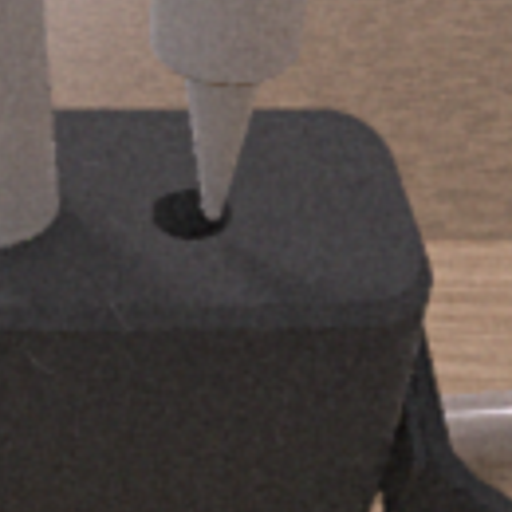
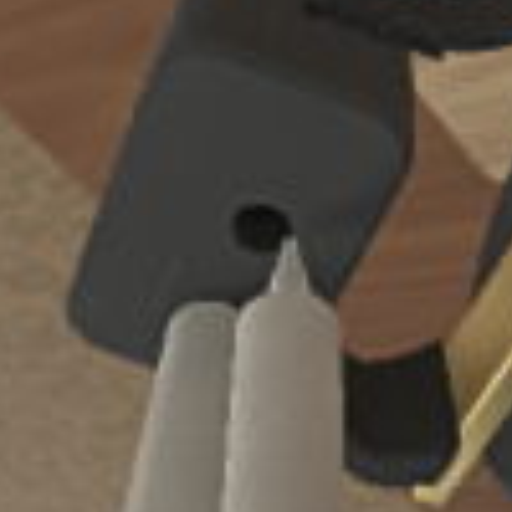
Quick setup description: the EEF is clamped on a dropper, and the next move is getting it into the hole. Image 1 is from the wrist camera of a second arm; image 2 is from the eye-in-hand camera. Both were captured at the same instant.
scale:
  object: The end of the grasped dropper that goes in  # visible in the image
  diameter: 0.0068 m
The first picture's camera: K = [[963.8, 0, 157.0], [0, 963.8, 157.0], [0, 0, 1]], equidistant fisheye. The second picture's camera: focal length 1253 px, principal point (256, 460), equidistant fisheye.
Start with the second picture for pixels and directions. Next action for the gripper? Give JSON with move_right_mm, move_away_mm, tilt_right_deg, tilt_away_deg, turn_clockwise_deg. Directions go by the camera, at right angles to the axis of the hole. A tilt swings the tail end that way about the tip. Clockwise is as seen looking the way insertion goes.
{"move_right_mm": -3.9, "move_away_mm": 0.7, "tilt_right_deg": -3, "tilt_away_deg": 0, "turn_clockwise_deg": 0}
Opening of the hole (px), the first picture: (191, 214)
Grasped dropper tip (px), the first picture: (212, 213)
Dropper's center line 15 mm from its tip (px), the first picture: (223, 70)
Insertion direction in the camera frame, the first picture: [0.00, 0.82, 0.57]
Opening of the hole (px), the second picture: (260, 228)
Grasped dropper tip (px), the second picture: (290, 241)
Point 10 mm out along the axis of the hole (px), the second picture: (253, 275)
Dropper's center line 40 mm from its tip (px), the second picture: (284, 473)
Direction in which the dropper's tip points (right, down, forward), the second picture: [0.04, -0.70, 0.71]
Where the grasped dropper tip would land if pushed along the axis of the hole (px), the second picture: (292, 229)
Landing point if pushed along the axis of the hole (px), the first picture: (211, 238)
